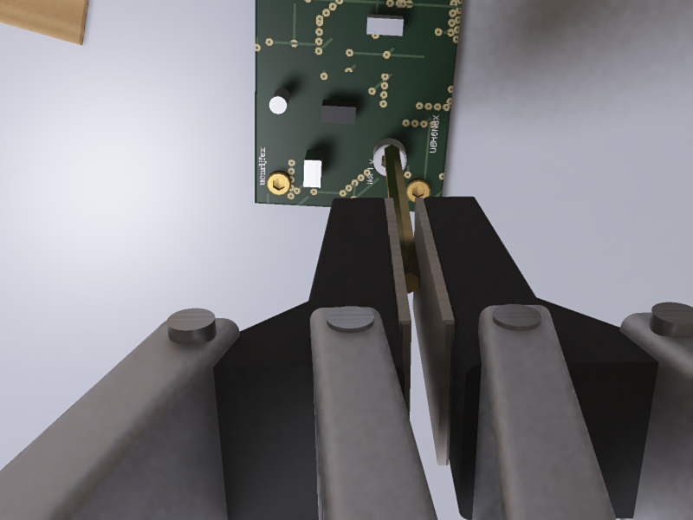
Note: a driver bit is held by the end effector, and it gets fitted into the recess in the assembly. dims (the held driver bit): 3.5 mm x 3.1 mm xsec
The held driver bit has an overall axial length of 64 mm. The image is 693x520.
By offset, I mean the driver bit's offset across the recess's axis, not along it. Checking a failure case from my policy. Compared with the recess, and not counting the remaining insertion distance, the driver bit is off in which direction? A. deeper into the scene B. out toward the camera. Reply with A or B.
B
